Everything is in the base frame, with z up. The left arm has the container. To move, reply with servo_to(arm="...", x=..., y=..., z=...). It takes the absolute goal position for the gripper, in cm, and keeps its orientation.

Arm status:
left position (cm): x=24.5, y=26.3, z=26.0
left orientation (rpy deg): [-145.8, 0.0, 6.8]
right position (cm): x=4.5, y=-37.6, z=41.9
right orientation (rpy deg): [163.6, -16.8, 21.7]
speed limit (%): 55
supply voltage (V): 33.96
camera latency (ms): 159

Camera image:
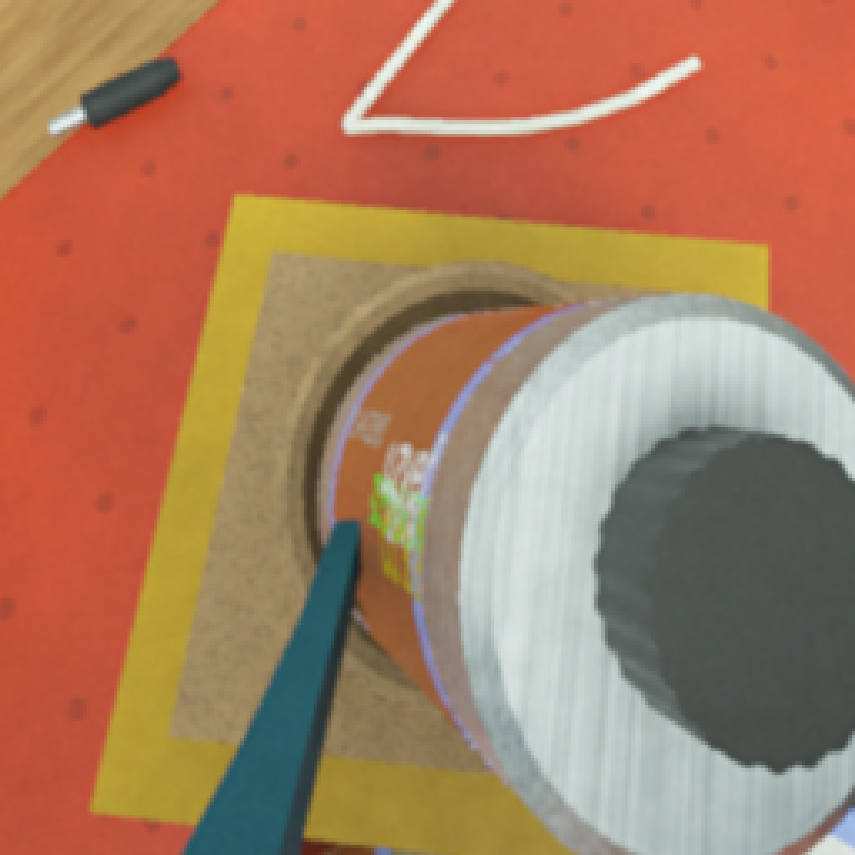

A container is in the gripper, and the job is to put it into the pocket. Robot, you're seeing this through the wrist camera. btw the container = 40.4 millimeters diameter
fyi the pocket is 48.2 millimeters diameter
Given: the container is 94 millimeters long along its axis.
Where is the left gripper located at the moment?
x=24.5, y=26.3, z=26.0
